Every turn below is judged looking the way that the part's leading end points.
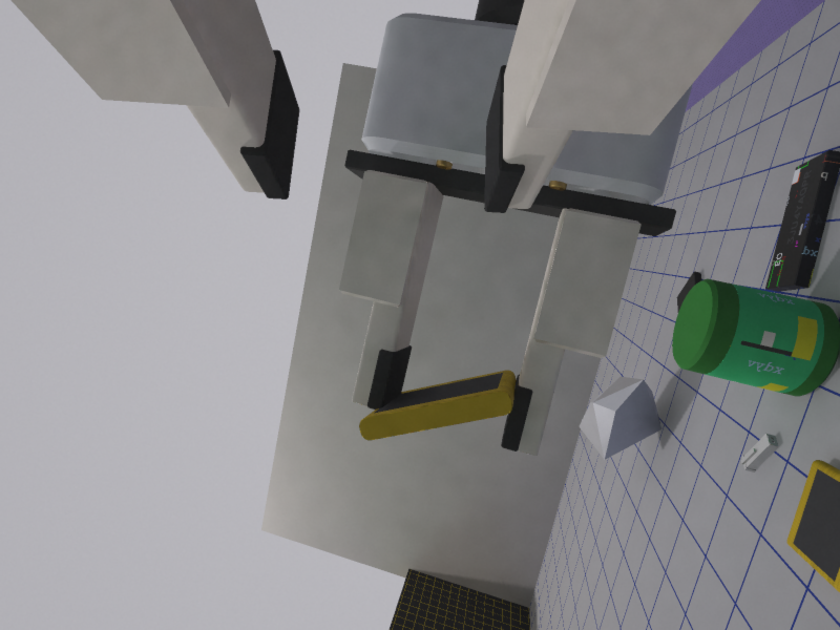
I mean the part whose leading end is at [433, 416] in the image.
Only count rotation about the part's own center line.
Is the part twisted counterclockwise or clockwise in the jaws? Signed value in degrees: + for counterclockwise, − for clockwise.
-27

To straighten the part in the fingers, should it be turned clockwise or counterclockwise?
Counterclockwise
